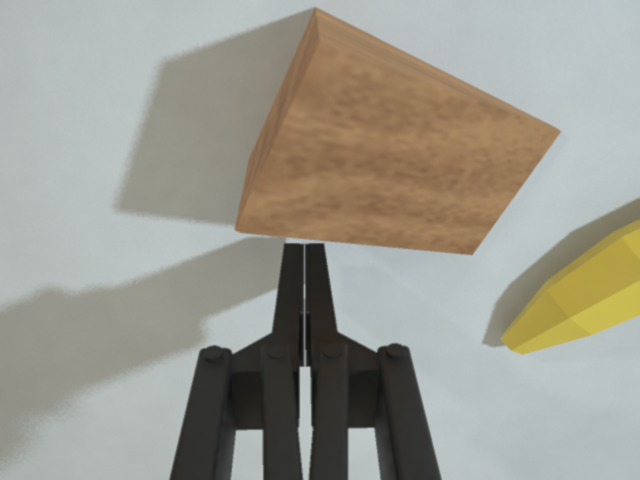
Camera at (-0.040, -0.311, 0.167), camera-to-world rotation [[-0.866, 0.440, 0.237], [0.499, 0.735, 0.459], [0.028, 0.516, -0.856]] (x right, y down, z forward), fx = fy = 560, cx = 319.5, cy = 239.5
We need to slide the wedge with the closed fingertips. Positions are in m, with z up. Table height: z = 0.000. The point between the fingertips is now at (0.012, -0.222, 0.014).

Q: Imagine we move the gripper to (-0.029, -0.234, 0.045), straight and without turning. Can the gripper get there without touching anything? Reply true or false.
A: false
